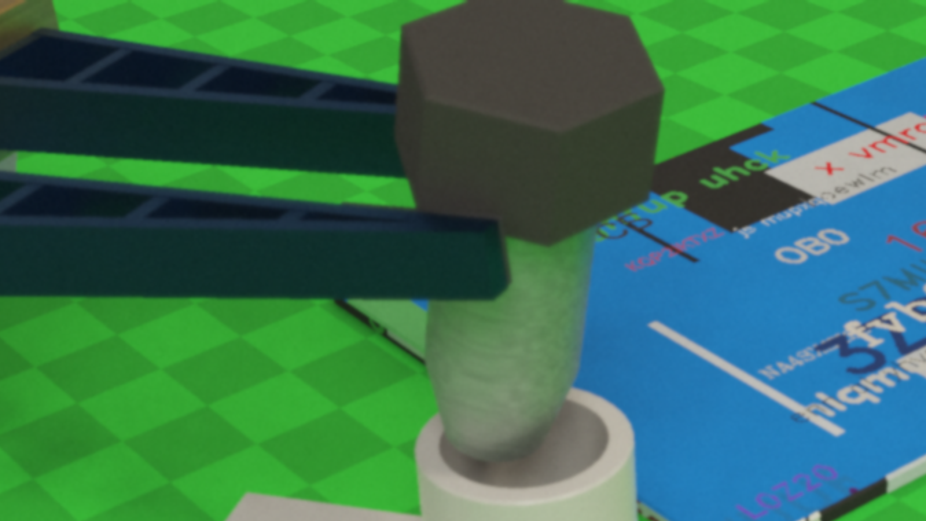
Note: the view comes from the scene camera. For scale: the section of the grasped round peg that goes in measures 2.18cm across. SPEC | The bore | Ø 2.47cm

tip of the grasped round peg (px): (495, 428)
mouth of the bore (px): (523, 440)
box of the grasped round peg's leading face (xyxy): [443, 395, 546, 462]
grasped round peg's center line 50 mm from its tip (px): (523, 133)
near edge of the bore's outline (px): (528, 488)
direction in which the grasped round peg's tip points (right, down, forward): [-0.08, 0.78, 0.63]
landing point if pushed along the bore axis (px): (496, 443)
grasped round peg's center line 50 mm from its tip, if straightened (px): (468, 108)

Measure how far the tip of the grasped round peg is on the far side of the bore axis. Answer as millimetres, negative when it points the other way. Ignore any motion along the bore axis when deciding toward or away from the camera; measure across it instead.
-0.2

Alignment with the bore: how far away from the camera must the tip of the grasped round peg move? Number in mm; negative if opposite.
+0.2

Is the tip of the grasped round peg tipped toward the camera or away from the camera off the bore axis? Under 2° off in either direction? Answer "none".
away

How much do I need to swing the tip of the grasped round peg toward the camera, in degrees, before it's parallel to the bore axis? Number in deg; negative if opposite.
+8.1

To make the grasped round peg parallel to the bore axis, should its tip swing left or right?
right

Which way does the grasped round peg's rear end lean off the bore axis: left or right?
right
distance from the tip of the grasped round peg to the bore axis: 4.0 mm
